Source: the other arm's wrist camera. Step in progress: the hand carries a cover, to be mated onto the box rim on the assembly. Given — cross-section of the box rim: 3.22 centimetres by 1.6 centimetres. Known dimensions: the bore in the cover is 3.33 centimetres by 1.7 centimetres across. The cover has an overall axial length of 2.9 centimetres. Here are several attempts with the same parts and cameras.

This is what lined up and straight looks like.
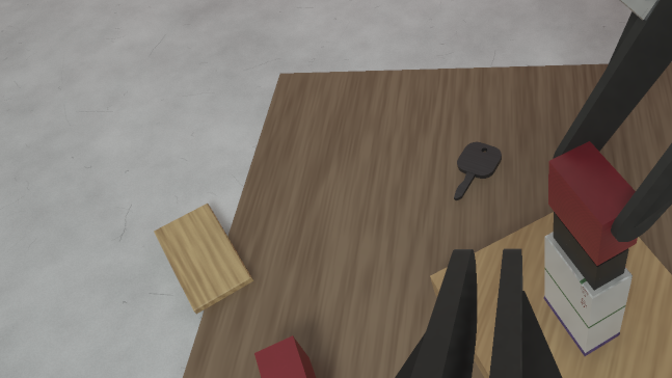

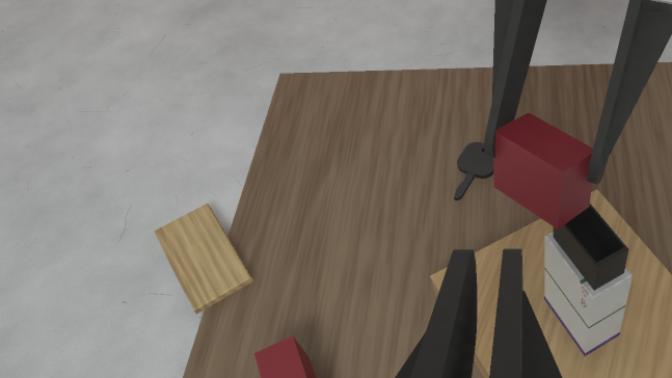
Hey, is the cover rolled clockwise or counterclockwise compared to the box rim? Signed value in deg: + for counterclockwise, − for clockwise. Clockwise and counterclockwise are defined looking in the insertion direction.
15
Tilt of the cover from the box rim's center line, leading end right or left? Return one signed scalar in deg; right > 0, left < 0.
-2
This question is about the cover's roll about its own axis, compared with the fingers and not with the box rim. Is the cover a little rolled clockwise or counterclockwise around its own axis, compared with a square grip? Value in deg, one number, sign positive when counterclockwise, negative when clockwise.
-23
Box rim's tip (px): (590, 230)
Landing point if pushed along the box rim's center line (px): (540, 215)
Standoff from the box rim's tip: 1.28 cm
